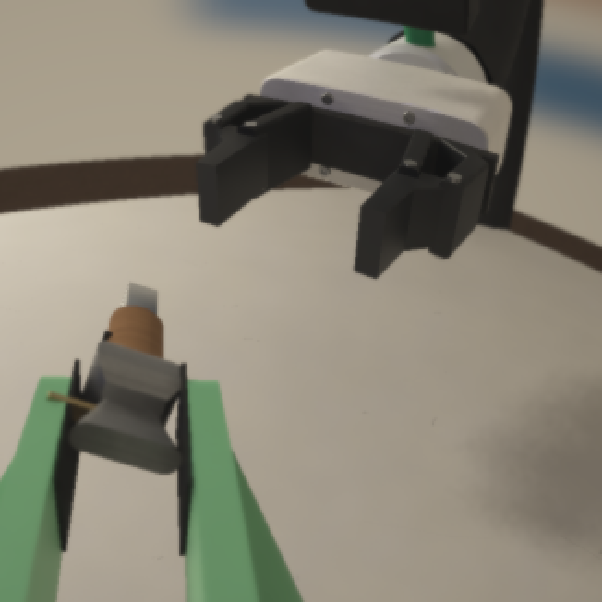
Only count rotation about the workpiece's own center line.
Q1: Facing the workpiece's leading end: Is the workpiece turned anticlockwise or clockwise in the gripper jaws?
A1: anticlockwise
